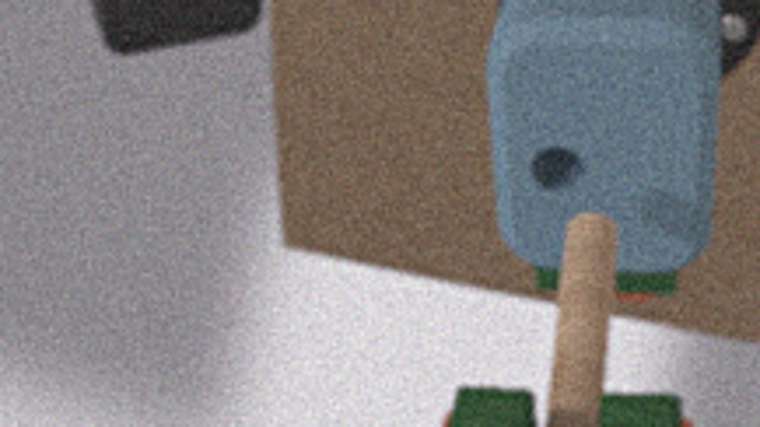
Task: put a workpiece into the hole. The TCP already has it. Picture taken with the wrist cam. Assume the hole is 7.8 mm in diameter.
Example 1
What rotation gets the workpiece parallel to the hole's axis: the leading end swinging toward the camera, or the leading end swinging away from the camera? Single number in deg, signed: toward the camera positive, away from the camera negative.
-2.7

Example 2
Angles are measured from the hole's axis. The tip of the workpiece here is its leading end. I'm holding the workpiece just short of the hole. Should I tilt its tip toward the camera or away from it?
Away from the camera.

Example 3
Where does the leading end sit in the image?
(593, 232)

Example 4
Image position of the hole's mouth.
(558, 170)

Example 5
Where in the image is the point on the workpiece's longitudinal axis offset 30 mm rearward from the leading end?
(574, 411)

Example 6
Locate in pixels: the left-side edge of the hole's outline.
(530, 166)

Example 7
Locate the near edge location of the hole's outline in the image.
(561, 147)

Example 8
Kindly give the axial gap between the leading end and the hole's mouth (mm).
11.0 mm

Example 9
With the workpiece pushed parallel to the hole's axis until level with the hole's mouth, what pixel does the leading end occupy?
(599, 180)

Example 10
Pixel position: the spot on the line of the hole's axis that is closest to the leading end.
(550, 221)

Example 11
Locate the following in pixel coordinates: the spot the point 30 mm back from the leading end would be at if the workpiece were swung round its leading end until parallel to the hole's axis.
(573, 403)
